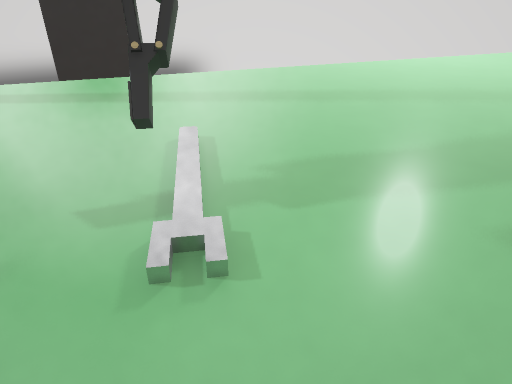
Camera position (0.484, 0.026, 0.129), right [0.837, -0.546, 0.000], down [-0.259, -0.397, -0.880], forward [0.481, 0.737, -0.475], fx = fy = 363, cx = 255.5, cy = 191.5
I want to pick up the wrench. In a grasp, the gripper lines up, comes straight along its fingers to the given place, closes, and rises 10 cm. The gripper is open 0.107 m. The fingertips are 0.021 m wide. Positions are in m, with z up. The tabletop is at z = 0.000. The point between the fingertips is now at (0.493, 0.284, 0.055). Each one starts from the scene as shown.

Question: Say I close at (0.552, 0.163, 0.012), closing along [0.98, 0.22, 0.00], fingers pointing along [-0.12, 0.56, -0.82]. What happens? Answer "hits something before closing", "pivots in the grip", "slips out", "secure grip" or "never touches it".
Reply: slips out

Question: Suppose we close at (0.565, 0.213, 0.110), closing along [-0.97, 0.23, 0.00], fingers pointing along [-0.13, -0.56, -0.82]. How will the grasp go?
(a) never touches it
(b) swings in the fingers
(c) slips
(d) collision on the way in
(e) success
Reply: a

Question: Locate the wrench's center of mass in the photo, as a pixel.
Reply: (188, 183)

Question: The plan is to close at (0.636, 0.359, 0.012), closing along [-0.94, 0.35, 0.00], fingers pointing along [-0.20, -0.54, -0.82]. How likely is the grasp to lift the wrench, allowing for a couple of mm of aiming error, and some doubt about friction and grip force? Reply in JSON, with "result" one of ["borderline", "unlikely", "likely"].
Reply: {"result": "unlikely"}

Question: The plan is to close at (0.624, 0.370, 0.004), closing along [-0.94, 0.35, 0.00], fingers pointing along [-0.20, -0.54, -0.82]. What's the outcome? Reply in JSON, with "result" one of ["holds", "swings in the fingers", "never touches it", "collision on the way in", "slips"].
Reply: {"result": "collision on the way in"}

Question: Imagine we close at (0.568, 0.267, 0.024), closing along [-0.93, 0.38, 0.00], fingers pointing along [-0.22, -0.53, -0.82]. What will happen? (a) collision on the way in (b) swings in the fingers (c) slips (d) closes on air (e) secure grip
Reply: d

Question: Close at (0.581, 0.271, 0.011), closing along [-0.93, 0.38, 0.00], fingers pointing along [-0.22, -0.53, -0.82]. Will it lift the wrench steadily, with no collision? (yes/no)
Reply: yes

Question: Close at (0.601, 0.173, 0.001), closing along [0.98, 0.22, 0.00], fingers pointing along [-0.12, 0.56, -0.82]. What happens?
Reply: A finger hits the wrench on the way in.

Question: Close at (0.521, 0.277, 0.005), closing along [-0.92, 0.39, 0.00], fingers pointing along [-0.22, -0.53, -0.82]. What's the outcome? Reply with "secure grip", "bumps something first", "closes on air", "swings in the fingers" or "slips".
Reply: bumps something first
